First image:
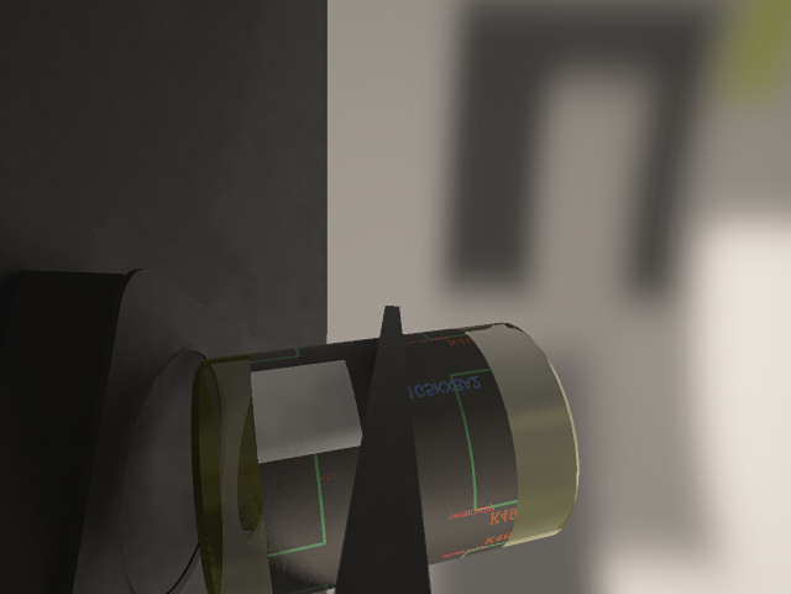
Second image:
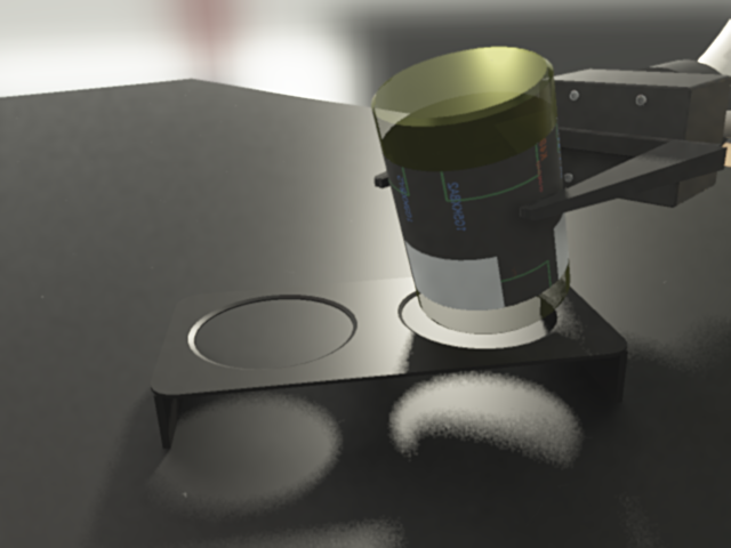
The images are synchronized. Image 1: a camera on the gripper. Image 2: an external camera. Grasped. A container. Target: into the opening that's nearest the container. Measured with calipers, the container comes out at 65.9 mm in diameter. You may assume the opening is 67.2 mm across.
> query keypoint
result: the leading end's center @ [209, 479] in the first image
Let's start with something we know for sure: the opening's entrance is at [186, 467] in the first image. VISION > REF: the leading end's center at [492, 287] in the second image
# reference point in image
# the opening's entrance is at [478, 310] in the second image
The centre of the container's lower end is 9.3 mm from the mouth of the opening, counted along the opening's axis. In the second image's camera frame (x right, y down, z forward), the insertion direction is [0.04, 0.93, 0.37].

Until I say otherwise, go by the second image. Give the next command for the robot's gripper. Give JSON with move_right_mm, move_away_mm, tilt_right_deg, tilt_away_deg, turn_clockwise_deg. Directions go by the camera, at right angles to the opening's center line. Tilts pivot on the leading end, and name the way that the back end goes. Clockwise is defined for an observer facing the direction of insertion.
{"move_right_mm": -5.7, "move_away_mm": -4.3, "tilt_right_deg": 9, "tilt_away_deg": 15, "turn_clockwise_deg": 0}
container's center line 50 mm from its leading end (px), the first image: [384, 448]
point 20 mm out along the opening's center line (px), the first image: [255, 470]
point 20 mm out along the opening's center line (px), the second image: [479, 267]
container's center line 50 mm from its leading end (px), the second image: [476, 188]
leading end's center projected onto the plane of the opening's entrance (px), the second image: [491, 306]
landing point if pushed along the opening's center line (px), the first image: [175, 478]
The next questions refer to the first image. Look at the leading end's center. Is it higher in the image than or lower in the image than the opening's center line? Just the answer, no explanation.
lower
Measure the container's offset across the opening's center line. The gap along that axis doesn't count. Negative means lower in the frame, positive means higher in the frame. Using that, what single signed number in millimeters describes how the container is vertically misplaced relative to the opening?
-3.1 mm
